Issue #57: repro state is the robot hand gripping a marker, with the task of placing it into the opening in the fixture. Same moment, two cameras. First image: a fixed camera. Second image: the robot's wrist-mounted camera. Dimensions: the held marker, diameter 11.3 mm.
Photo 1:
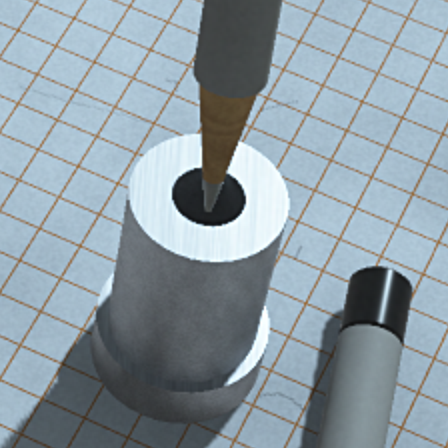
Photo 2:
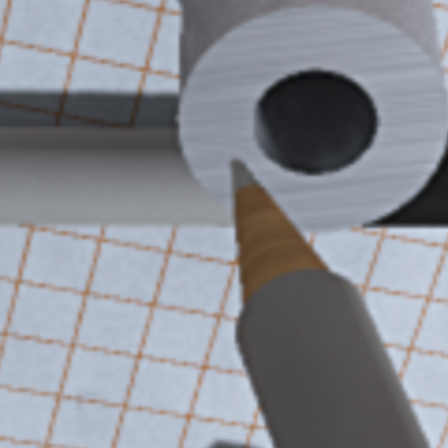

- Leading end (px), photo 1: [208, 209]
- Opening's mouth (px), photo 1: [208, 196]
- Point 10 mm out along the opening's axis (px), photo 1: [217, 157]
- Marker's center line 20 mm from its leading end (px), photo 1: [224, 109]
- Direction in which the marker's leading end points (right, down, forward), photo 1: [-0.07, 0.75, 0.66]
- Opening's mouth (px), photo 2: [315, 123]
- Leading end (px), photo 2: [235, 163]
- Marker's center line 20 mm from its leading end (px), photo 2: [283, 280]
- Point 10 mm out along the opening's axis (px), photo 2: [319, 181]
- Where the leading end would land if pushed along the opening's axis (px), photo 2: [235, 126]
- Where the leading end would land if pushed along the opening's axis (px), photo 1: [203, 233]
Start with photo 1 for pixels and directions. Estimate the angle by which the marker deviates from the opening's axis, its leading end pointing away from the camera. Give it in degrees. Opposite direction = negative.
-11.4
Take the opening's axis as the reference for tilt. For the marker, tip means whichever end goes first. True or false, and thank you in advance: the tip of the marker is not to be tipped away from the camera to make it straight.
False
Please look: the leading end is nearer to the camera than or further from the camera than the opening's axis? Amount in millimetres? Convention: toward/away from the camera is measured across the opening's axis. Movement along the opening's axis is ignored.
Nearer, 7.6 mm
